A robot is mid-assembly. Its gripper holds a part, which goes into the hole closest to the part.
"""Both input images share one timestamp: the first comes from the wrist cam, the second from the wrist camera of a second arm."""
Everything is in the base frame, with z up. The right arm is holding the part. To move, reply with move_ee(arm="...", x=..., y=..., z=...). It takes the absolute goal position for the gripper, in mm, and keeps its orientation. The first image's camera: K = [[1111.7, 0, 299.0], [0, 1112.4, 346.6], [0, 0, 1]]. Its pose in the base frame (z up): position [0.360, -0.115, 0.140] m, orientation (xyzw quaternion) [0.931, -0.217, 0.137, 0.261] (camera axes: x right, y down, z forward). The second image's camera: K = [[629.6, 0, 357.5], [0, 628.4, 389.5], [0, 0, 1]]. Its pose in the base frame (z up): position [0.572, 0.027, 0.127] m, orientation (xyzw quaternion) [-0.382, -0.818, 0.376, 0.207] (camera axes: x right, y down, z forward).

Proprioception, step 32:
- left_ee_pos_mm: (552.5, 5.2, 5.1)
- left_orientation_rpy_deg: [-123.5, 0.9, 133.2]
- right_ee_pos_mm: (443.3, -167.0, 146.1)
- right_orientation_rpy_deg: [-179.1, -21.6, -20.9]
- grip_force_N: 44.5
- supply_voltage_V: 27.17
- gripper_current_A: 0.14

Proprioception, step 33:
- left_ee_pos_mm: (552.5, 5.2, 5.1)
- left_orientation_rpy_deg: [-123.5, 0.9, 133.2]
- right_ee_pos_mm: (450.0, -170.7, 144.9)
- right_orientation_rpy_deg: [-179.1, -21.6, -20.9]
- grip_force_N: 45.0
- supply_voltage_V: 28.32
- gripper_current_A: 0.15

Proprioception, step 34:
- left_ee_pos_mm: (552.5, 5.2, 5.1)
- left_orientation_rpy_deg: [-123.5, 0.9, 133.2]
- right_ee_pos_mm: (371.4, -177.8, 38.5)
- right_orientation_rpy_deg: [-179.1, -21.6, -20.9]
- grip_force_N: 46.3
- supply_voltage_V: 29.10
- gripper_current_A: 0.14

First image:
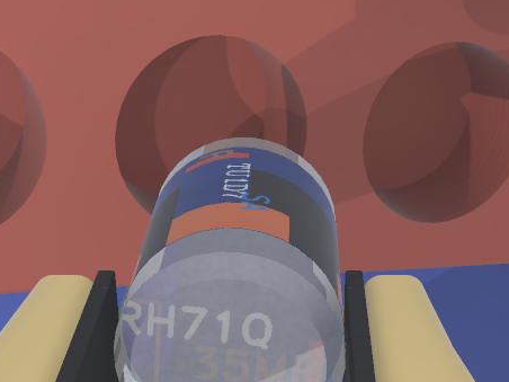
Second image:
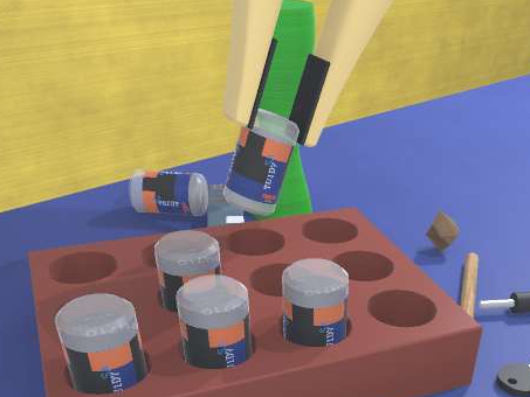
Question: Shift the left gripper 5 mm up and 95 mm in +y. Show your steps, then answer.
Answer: Now at (552.5, 5.2, 5.1)
Move by (0.0, 95.0, 5.0)
x: 552.5 + 0.0 = 552.5
y: 5.2 + 95.0 = 100.2
z: 5.1 + 5.0 = 10.1
So: move_ee(arm="left", x=552.5, y=100.2, z=10.1)
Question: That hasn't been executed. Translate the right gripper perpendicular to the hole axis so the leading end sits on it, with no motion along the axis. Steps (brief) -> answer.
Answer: Now at (371.4, -177.8, 38.5)
Move by (2.9, 6.7, 0.0)
x: 371.4 + 2.9 = 374.3
y: -177.8 + 6.7 = -171.1
z: 38.5 + 0.0 = 38.5
So: move_ee(arm="right", x=374.3, y=-171.1, z=38.5)
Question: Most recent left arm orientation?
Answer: [-123.5, 0.9, 133.2]
